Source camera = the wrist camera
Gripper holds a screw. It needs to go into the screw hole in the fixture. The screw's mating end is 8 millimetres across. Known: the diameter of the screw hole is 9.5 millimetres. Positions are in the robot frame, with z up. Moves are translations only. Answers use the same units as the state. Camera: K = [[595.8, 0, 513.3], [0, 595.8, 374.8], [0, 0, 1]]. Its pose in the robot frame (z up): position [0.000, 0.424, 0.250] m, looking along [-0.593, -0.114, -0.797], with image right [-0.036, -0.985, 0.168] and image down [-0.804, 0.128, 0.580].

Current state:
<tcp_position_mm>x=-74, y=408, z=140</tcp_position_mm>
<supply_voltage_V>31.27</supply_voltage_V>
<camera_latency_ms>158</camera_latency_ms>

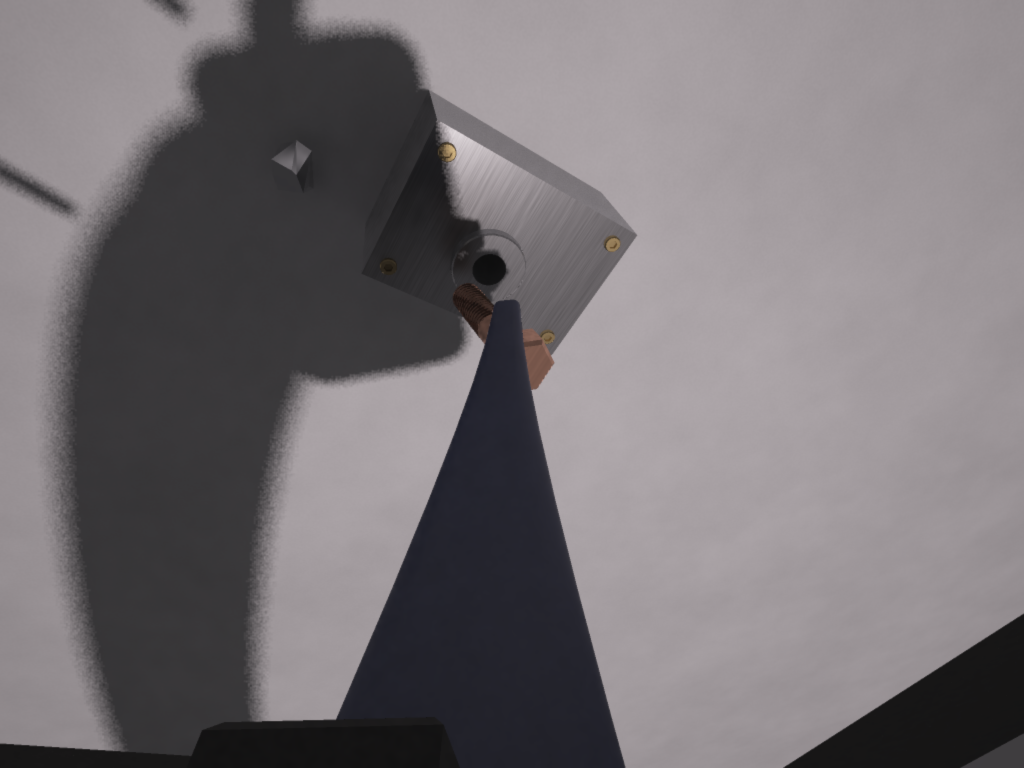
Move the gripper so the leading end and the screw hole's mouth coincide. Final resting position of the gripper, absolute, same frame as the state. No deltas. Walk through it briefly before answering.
Now at x=-74, y=408, z=140
Move by x=2, y=-8, z=-11
x: -74 + 2 = -72
y: 408 - 8 = 400
z: 140 - 11 = 129
=> x=-72, y=400, z=129
